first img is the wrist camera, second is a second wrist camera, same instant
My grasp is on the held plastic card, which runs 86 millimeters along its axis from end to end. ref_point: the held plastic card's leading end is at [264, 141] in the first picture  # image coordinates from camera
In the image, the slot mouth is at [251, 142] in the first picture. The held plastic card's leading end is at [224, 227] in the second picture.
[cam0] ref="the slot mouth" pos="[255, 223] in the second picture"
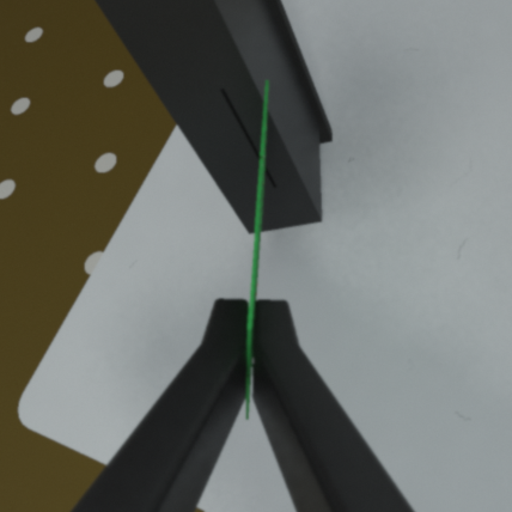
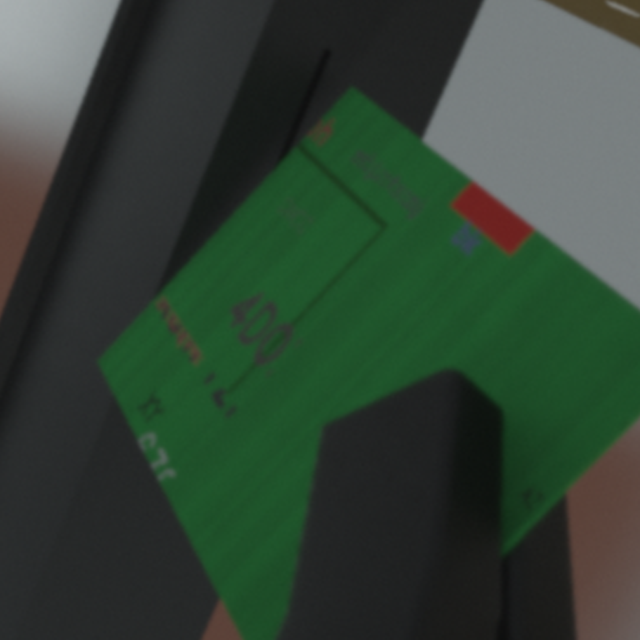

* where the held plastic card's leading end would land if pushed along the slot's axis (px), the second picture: [219, 223]
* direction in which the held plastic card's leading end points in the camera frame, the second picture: [-0.35, -0.47, 0.81]
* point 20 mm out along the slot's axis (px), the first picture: [249, 190]
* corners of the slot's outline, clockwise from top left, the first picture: [221, 91], [224, 90], [276, 185], [273, 186]
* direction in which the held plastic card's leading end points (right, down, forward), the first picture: [0.05, -0.80, 0.60]
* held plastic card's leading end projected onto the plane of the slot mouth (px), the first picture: [264, 136]
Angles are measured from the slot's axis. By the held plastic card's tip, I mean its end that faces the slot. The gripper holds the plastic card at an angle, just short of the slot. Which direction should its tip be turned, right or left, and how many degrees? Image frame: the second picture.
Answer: Left, 2 degrees
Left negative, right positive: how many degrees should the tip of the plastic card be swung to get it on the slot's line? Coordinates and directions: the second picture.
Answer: -2°
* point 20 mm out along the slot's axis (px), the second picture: [306, 266]
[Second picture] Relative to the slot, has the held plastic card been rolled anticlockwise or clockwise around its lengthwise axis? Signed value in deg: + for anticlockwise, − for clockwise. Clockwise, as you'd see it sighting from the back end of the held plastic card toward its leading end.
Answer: -20
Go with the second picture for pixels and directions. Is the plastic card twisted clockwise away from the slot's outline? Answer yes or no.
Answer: Yes
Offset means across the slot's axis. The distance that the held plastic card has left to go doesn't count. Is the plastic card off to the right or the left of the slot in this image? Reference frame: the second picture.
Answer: The left
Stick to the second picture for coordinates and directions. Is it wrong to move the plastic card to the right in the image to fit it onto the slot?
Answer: No
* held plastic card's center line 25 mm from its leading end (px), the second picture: [282, 298]
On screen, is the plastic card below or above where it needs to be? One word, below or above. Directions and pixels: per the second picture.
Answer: above
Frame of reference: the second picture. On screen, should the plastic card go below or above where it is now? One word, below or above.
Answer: below
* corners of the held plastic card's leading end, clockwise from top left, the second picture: [344, 93], [348, 97], [107, 357], [103, 353]
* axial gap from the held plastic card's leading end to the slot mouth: 2.2 mm
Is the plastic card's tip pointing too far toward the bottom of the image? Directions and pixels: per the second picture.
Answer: No
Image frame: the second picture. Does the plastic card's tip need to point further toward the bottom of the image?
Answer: Yes
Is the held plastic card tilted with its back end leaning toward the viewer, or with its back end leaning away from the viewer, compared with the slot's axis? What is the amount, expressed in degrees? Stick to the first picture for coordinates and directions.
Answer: 4° toward
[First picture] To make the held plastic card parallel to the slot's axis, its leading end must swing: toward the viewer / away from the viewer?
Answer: toward
